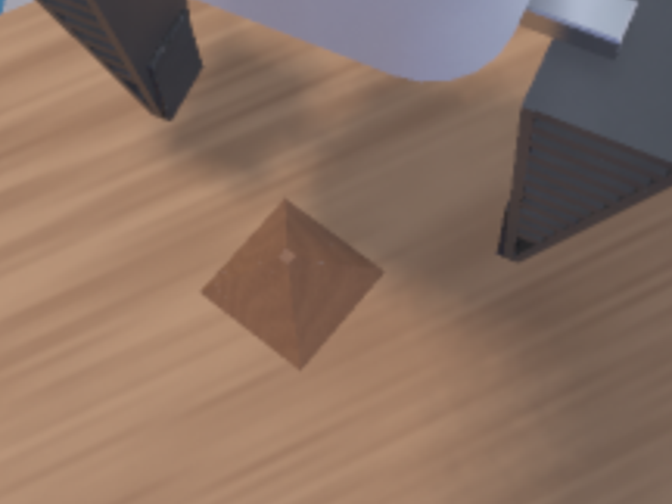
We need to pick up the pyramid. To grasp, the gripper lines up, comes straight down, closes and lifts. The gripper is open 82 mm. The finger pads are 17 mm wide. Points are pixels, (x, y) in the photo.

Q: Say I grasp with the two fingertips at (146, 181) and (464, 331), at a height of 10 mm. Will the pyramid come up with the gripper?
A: No
